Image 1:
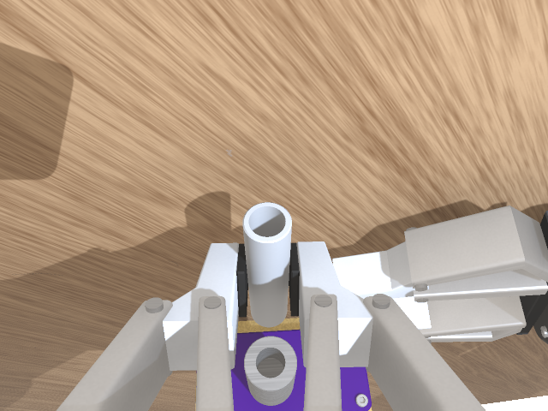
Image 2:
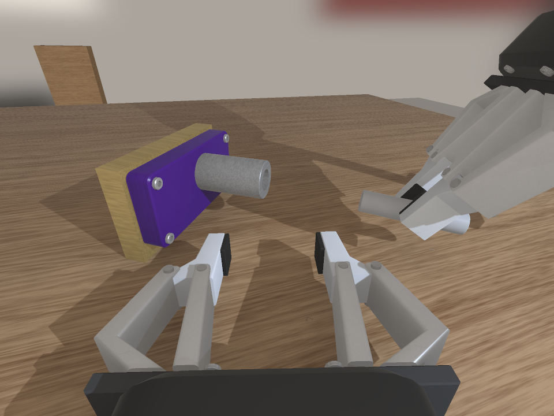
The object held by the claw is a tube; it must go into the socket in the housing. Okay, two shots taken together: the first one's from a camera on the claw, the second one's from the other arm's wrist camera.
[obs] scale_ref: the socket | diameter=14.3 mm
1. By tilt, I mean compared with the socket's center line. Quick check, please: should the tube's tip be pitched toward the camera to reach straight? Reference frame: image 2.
No

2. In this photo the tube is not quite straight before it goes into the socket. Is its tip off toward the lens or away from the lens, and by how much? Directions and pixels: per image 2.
Toward the lens, 2°

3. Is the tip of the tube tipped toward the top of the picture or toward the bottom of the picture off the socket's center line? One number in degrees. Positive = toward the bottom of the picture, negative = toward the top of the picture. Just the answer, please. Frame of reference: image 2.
-5

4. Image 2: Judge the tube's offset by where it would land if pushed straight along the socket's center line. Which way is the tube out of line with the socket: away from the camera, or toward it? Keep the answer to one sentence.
It is out of line away from the camera.

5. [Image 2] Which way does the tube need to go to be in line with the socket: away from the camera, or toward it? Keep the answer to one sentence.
It needs to go toward the camera.
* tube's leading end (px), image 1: (268, 309)
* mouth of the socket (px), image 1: (270, 362)
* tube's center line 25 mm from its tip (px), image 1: (268, 279)
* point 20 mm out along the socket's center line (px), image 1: (270, 352)
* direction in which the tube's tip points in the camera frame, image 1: [0.00, 0.59, 0.80]
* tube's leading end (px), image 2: (360, 200)
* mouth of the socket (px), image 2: (265, 179)
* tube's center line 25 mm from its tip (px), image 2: (402, 209)
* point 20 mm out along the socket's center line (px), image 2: (294, 183)
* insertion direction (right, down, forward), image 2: [-0.96, -0.15, 0.23]
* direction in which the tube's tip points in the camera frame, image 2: [-0.96, -0.23, 0.18]
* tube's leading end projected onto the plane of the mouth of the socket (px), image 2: (265, 186)
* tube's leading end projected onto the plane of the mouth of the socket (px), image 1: (269, 351)
